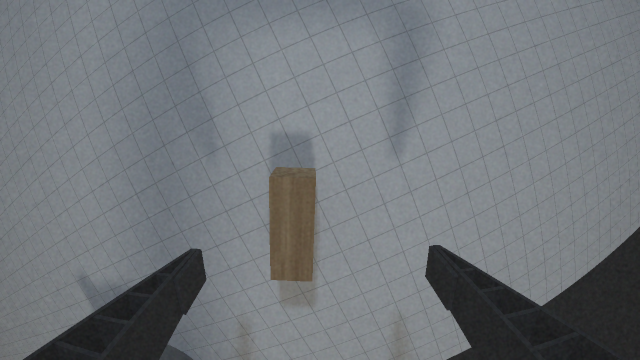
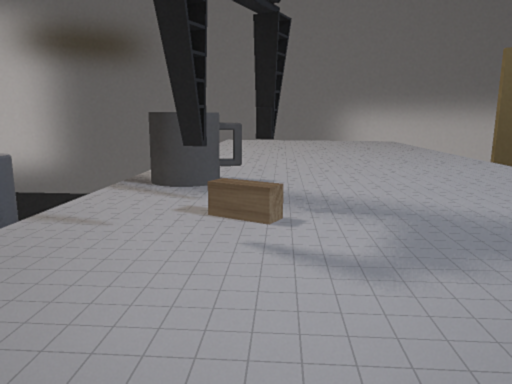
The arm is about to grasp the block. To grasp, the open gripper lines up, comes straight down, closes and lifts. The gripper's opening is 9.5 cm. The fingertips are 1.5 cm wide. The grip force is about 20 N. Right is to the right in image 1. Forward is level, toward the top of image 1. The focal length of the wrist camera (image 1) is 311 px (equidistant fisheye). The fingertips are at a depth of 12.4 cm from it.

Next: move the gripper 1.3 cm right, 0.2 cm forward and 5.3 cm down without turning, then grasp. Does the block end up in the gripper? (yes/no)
yes
